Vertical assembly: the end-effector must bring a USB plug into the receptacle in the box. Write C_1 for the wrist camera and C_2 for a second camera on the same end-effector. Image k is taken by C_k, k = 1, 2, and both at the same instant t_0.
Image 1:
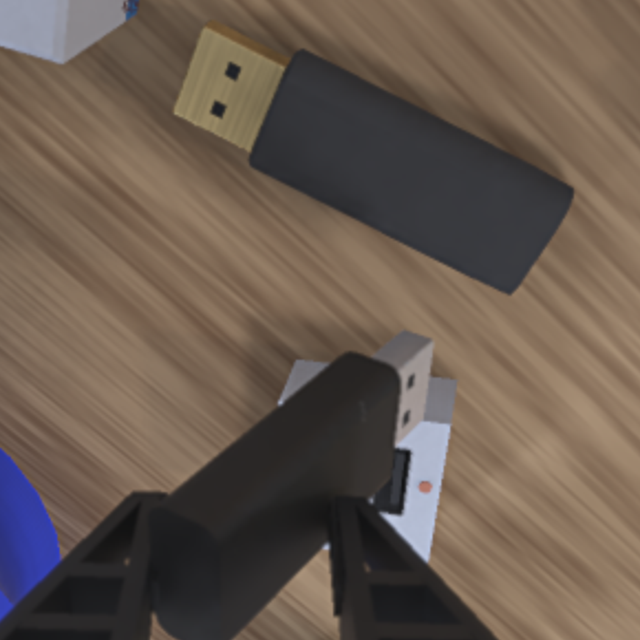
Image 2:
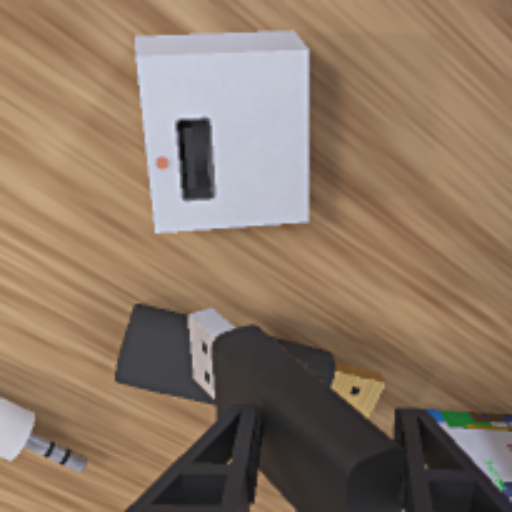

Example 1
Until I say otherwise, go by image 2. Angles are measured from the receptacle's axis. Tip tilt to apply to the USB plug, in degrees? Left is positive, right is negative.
-21°

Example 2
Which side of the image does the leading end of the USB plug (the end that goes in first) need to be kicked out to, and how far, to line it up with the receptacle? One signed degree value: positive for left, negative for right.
-21°

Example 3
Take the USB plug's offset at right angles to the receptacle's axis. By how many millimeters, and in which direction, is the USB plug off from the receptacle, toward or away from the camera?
25 mm away from the camera

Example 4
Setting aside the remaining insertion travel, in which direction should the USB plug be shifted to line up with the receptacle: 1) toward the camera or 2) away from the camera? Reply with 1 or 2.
1

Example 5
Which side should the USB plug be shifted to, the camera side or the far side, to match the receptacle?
The camera side, 25 mm.
